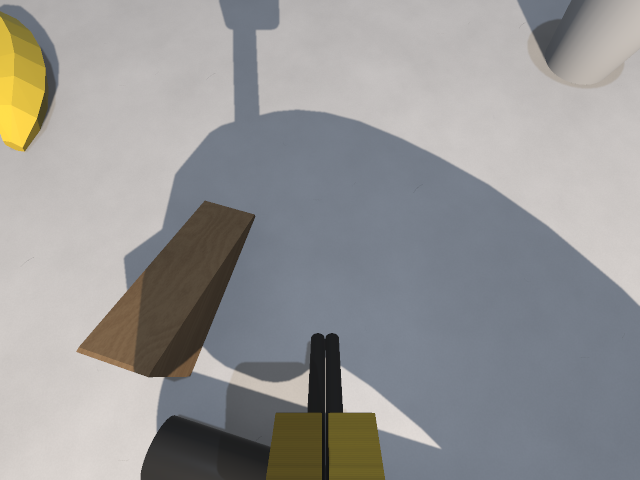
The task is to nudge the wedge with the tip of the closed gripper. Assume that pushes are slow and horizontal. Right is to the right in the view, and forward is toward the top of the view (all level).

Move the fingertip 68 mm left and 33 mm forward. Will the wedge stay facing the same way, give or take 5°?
No.

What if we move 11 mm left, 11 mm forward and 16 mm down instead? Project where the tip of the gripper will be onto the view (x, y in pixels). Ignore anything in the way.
[305, 321]

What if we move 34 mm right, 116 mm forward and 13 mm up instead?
[384, 126]
